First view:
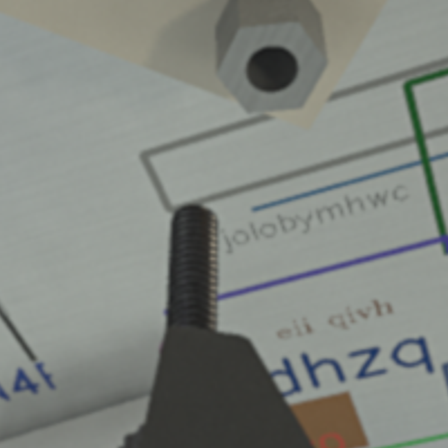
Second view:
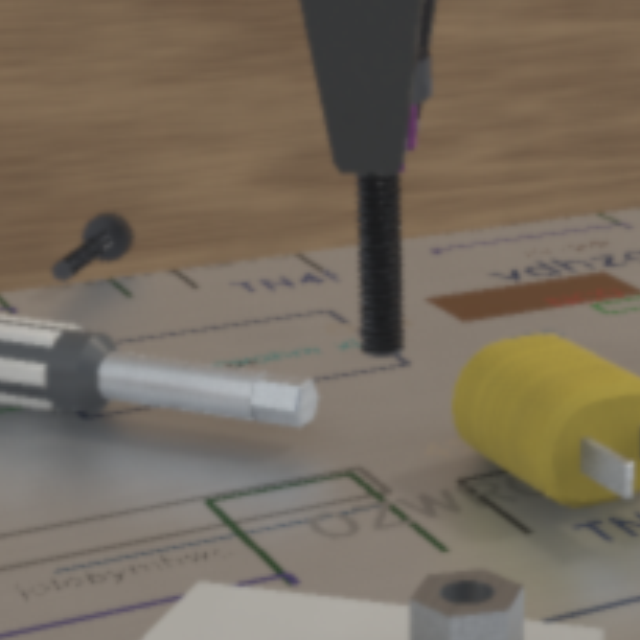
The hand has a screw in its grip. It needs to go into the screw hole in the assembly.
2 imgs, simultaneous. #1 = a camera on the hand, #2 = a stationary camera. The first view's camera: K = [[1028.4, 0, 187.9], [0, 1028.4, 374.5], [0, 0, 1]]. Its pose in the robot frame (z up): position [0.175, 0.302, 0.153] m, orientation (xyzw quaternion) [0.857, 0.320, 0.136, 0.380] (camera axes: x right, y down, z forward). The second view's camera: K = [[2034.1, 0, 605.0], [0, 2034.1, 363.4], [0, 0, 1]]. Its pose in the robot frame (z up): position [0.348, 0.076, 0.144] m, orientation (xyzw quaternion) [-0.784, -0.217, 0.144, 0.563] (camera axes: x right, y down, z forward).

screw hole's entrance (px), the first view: [272, 69]
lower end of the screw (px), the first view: [194, 220]
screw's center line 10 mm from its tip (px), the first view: [192, 291]
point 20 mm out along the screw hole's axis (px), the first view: [280, 167]
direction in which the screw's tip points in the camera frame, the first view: [0.02, -0.78, 0.63]
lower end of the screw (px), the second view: [382, 350]
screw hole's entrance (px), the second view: [467, 592]
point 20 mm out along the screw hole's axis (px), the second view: [466, 433]
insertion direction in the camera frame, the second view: [-0.02, 0.95, 0.32]
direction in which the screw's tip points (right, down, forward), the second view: [-0.02, 0.92, 0.38]
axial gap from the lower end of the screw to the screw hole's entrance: 30 mm
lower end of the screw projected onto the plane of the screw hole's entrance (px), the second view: [386, 594]
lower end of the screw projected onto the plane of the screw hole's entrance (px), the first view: [195, 63]

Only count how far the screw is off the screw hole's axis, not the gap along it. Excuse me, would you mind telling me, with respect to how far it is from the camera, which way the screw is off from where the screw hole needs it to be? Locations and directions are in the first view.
Too near the camera

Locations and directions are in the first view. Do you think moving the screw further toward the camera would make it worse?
Yes

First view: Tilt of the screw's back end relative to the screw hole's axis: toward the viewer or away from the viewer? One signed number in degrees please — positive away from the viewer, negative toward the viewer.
3

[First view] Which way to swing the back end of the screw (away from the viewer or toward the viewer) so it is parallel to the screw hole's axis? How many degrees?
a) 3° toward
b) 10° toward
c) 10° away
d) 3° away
a

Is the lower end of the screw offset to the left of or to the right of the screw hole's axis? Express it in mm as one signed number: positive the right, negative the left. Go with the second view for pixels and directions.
-9

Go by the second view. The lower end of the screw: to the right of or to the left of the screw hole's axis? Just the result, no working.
left
